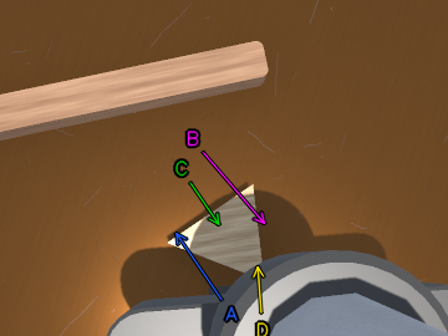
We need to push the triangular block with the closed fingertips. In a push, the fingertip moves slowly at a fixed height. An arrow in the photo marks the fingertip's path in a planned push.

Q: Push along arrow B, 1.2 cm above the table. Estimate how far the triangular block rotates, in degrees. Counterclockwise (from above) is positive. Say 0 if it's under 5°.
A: -52
